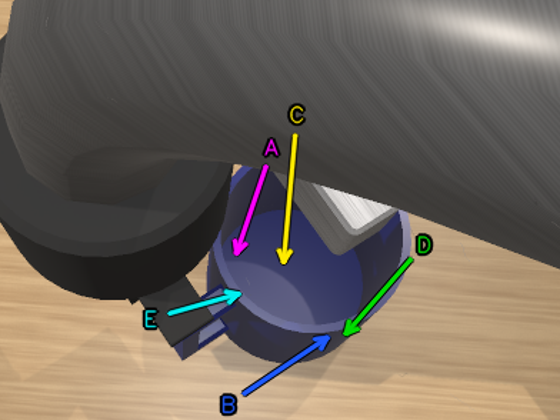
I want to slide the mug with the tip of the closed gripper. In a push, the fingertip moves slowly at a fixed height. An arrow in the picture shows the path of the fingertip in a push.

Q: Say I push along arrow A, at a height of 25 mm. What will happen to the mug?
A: It slides, and turns counterclockwise by about 30° (seen from above).
